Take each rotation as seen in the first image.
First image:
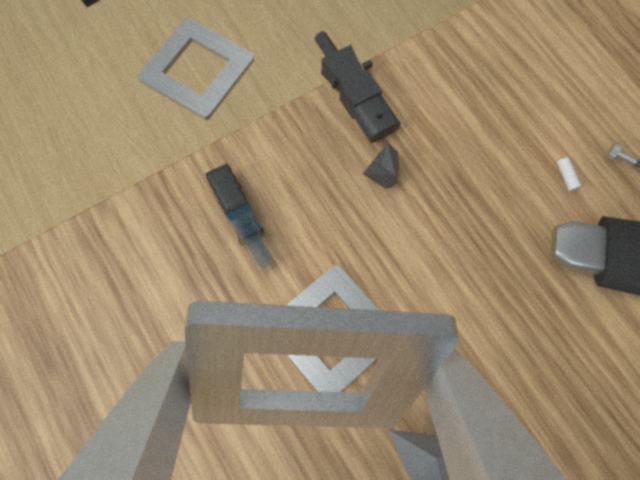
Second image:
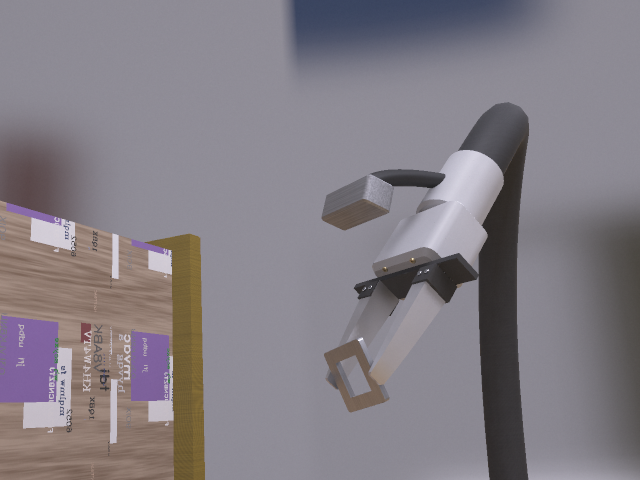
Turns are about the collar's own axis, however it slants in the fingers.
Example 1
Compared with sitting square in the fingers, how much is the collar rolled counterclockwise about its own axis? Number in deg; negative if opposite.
-7.8

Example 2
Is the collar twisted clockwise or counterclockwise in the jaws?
clockwise
